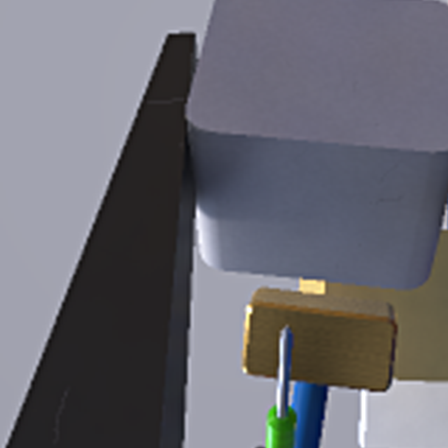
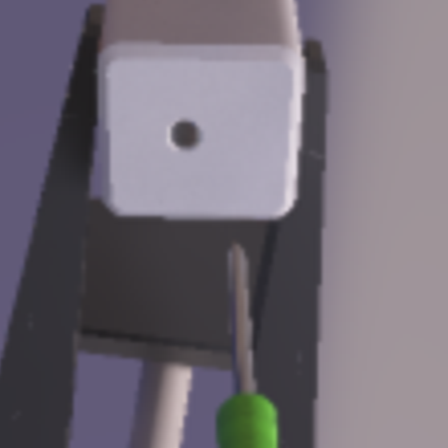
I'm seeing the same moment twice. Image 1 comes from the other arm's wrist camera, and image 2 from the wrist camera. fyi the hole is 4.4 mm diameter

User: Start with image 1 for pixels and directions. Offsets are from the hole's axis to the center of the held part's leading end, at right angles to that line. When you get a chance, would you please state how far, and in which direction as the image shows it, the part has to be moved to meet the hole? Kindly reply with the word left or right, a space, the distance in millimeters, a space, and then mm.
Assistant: right 6.6 mm
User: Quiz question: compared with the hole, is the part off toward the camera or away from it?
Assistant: Away from it
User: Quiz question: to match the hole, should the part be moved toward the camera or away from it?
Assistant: Toward it
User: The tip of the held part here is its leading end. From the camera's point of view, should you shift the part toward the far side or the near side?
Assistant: The near side
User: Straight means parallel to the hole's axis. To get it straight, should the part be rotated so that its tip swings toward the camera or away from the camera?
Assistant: Toward the camera
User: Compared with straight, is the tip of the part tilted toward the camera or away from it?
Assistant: The tip is tilted 2° away from the camera.
